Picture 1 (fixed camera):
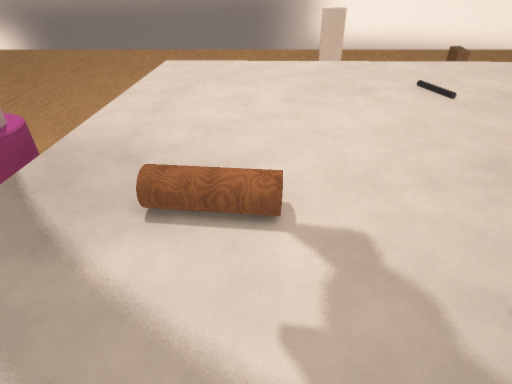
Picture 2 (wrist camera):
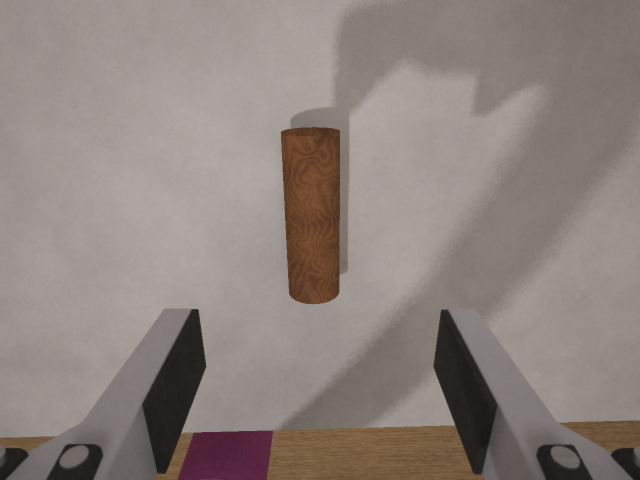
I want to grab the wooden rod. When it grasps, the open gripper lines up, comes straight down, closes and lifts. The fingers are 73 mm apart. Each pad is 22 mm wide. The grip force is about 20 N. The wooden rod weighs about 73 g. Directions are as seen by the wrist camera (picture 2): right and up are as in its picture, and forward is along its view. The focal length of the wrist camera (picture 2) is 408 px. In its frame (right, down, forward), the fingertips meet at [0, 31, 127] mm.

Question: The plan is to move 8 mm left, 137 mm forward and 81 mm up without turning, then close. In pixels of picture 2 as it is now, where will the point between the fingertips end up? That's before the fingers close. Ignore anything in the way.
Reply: [308, 162]

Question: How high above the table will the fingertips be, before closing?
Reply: 15 mm

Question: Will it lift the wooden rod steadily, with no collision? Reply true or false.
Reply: true
